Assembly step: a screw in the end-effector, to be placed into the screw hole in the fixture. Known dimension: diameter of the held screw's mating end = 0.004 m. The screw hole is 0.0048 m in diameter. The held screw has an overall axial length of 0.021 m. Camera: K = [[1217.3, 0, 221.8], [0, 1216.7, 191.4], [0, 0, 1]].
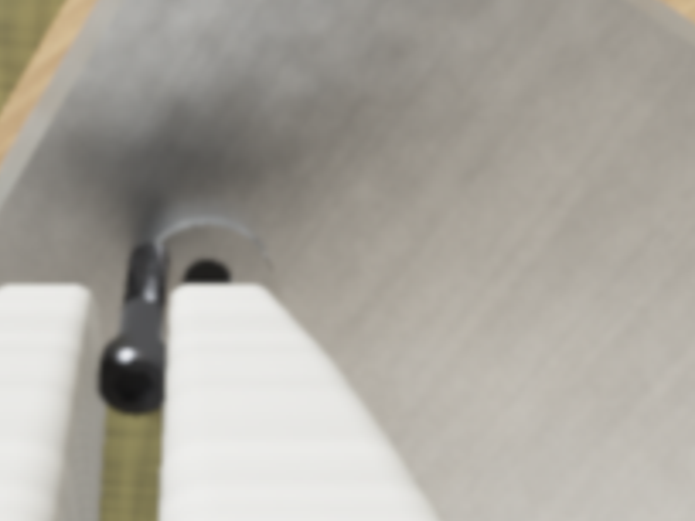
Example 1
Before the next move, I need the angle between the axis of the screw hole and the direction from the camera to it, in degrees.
29°
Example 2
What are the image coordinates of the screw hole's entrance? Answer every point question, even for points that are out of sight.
[207, 280]
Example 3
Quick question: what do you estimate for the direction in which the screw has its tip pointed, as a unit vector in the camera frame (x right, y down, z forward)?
[0.00, -0.42, 0.91]
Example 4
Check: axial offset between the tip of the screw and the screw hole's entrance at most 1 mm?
yes
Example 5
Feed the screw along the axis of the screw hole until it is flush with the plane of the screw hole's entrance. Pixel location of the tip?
[149, 259]
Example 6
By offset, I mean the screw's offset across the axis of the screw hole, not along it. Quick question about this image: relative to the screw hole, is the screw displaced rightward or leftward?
It's displaced leftward.
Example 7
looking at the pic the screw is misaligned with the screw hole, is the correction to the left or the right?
to the right
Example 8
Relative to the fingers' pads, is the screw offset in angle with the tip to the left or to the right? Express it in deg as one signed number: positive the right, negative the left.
0
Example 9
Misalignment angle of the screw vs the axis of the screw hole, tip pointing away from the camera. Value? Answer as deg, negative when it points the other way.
0
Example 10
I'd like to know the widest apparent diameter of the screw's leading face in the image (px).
42 px
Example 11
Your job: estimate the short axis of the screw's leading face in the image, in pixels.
37 px
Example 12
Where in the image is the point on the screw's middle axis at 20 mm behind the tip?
[135, 376]
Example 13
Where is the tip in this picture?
[149, 259]
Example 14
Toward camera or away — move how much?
1.9 mm away from the camera.
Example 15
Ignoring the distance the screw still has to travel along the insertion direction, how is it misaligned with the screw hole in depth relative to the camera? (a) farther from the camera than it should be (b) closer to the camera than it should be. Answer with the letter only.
b
